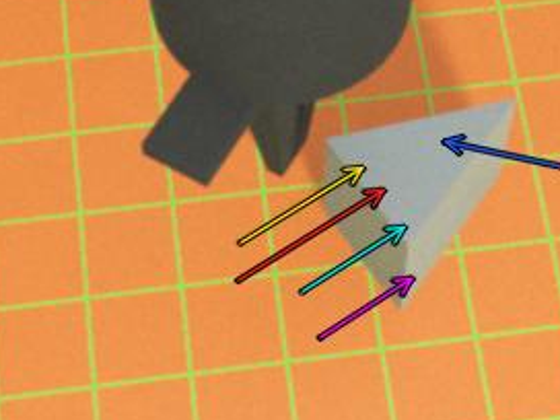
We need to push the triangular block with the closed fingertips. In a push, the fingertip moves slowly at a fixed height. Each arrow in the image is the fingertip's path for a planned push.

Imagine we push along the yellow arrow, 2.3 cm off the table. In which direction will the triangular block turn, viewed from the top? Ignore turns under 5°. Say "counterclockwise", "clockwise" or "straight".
clockwise
